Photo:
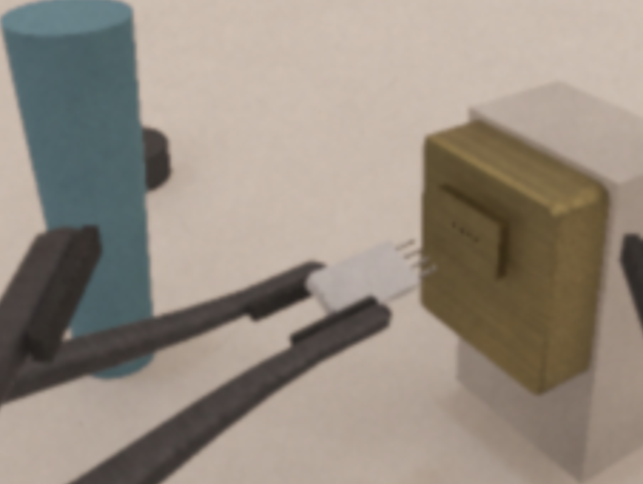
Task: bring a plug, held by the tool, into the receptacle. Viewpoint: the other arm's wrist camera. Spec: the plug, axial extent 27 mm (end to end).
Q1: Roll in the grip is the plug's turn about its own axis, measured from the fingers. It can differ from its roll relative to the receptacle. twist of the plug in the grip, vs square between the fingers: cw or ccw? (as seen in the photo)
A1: cw
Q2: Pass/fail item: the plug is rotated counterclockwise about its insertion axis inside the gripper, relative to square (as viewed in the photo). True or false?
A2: False
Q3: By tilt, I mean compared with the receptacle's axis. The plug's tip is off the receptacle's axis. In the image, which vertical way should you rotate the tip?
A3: Down
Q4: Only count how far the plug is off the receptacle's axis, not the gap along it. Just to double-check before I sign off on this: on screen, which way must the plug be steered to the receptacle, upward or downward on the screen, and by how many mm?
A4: Upward, 1 mm
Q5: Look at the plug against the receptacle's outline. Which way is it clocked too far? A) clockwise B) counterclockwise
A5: A
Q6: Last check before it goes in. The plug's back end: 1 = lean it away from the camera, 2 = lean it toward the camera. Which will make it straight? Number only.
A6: 1
